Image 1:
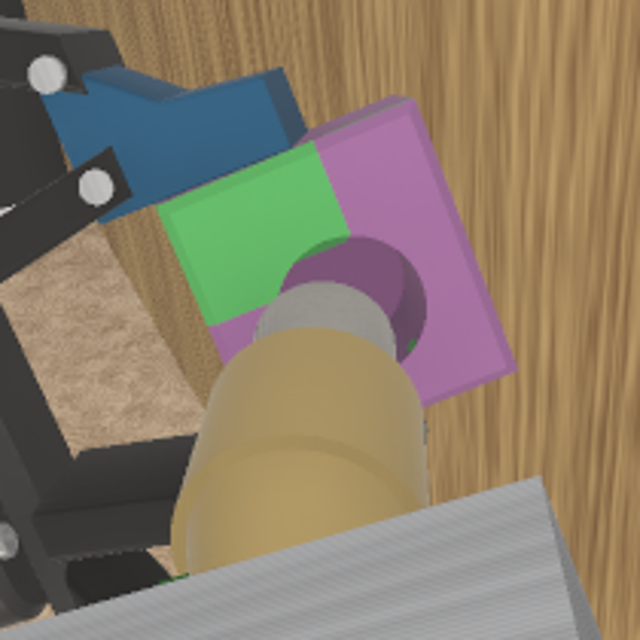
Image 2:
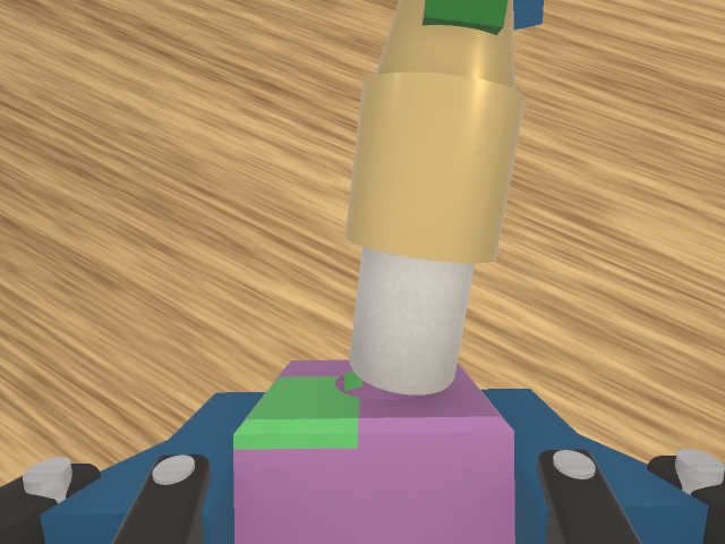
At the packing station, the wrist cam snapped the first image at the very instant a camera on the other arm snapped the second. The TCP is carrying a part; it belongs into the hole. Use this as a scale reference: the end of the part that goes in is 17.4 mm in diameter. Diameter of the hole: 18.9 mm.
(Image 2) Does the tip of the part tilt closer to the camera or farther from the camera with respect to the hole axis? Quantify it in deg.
10° farther
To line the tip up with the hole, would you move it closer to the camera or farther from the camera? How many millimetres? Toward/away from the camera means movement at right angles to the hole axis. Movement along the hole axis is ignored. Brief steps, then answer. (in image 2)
Image 2: tip at [401, 368], hole at [388, 381]
Image 1: tip at [324, 344], hole at [351, 309]
Let g be the gap along the axis, d the offset away from image 2's camera, and s the offset to the right in image 2
s ≈ 2.2 mm
In image 2 it looks 2.0 mm out along the axis: 0.96 g + 0.29 d = 2.0
In image 1 it looks -4.8 mm across the axis (right is positive): 1.0 d - 0.09 s = -4.8
Solving: g = 3.5 mm, d = -4.6 mm
Answer: 4.6 mm farther
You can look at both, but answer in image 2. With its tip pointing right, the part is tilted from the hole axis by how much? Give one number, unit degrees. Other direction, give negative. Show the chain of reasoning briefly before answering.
Tip at [401, 368]
50 mm back along its center line: [449, 42]
If it were straight, that would be at [397, 63]
The difference has a component of 48.0 px right
At about 6.58 px/mm, that's 48.0 / 6.58 = 7.3 mm
Its tail end leans asin(7.3 / 50) = 8° that way, so its tip points left
Answer: -8
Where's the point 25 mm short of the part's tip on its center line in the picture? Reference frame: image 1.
[312, 446]
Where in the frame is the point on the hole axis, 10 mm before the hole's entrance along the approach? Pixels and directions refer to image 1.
[359, 327]
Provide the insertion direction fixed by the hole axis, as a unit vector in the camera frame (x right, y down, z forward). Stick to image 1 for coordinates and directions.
[0.01, -0.20, 0.98]
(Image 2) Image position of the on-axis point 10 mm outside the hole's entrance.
[387, 324]
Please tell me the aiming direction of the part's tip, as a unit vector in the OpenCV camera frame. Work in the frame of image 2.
[-0.12, 0.97, 0.19]
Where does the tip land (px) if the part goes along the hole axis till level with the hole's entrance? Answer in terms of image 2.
[401, 389]
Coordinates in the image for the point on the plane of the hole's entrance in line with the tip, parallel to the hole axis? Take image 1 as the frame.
[322, 337]
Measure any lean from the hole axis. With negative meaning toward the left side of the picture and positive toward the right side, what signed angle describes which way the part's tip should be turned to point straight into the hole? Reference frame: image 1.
-7°
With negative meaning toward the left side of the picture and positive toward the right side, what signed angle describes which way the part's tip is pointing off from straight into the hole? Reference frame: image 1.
+7°
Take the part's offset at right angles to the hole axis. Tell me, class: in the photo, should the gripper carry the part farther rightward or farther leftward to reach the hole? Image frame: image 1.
It should carry it farther rightward.
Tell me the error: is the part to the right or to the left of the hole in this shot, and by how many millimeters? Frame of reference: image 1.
To the left, 3.6 millimeters
